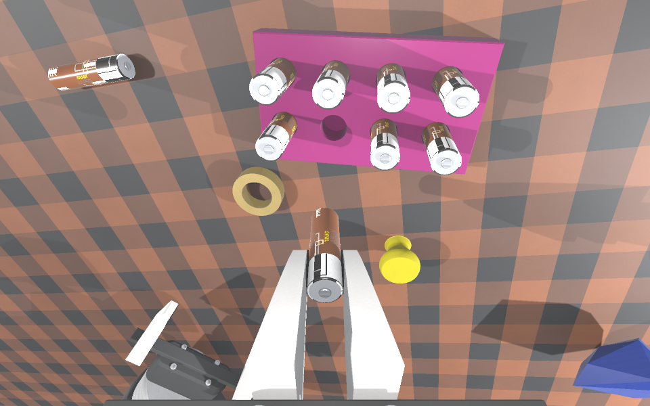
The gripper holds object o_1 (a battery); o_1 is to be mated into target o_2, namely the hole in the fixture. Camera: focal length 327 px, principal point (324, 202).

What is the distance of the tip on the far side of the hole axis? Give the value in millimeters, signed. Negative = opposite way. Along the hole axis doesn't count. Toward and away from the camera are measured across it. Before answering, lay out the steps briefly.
Tip at (325, 218), hole at (333, 128)
Gap along the axis ≈ 45.0 mm
Pushed straight in, it lands at (334, 176)
Its miss has a component of 47.2 px away from the camera
Scale that way ≈ 1.48 px/mm
Offset = 47.2 / 1.48 = 31.9 mm
Answer: 31.9
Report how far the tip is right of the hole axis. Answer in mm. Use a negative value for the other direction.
7.5
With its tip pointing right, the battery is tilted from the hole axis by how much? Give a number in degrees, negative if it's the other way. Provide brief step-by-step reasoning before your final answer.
Tip at (325, 218)
50 mm back along its center line: (325, 291)
If it were straight, that would be at (309, 292)
The difference has a component of 15.1 px right
At about 2.5 px/mm, that's 15.1 / 2.5 = 6.0 mm
Its back end leans asin(6.0 / 50) = 7° that way, so its tip points left
Answer: -7
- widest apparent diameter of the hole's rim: 27 px
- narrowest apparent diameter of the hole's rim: 25 px
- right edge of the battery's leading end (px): (338, 221)
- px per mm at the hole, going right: 1.7
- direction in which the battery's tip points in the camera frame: [0.00, -0.54, 0.84]
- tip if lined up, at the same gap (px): (323, 163)
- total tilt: 7°
